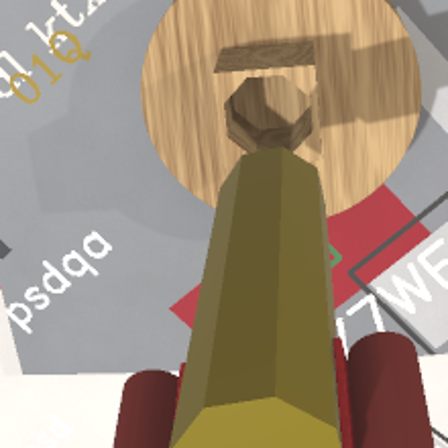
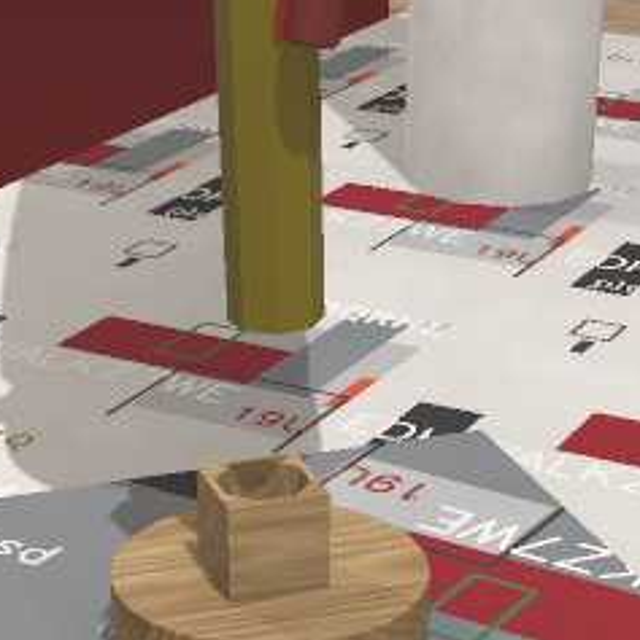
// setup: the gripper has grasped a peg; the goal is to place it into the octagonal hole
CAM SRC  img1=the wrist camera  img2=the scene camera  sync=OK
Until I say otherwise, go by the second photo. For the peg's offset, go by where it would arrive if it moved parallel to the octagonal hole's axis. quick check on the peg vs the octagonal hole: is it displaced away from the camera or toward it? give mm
away from the camera, 3.1 mm
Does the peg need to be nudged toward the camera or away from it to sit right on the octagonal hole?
Toward it
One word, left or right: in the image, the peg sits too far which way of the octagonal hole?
right
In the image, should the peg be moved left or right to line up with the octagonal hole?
Left
